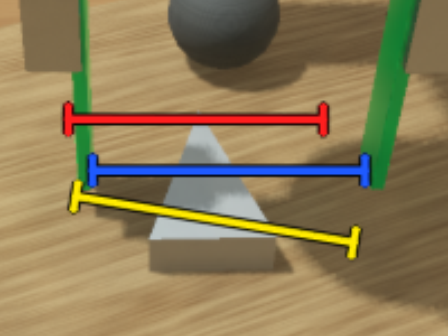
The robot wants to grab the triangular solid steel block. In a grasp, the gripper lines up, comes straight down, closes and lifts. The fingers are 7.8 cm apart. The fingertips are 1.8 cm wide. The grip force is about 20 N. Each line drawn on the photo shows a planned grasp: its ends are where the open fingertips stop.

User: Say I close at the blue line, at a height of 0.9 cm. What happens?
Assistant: It's held firmly, and lifts cleanly.
